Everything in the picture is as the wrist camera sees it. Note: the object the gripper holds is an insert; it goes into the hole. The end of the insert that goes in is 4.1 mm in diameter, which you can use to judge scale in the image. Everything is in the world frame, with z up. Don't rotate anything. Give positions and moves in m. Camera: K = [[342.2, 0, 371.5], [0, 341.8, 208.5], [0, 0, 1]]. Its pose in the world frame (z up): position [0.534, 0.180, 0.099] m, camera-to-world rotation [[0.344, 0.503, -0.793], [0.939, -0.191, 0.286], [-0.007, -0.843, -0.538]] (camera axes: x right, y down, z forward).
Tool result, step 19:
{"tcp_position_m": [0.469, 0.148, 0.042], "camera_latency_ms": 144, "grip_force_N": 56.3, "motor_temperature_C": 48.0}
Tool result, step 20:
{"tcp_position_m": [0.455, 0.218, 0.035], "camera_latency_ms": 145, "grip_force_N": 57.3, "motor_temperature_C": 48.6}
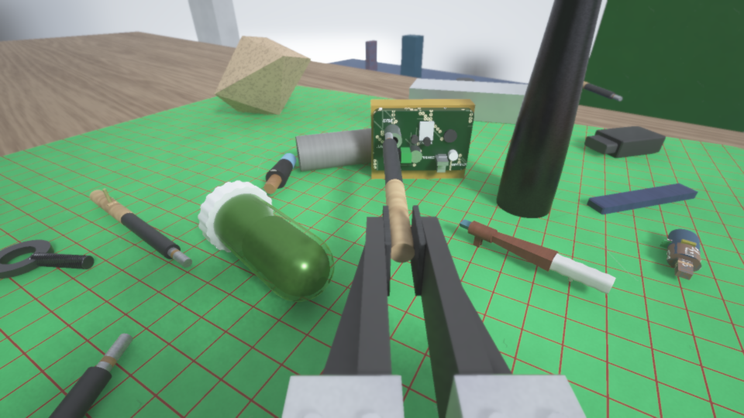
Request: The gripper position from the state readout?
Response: [0.455, 0.218, 0.035]

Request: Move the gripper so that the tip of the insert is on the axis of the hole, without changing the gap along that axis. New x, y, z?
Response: [0.456, 0.220, 0.032]

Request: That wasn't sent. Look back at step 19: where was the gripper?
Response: [0.469, 0.148, 0.042]

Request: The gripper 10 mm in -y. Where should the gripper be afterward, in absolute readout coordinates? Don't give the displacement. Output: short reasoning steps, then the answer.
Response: Now at [0.455, 0.218, 0.035]
Move by [0.000, -0.010, 0.000]
x: 0.455 + 0.000 = 0.455
y: 0.218 - 0.010 = 0.208
z: 0.035 + 0.000 = 0.035
Answer: [0.455, 0.208, 0.035]
